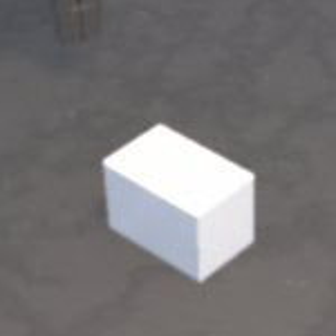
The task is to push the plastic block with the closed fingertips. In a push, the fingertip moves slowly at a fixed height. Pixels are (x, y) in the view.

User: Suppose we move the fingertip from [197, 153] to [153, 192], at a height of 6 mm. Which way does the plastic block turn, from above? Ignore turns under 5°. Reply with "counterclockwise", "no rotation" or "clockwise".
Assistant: counterclockwise
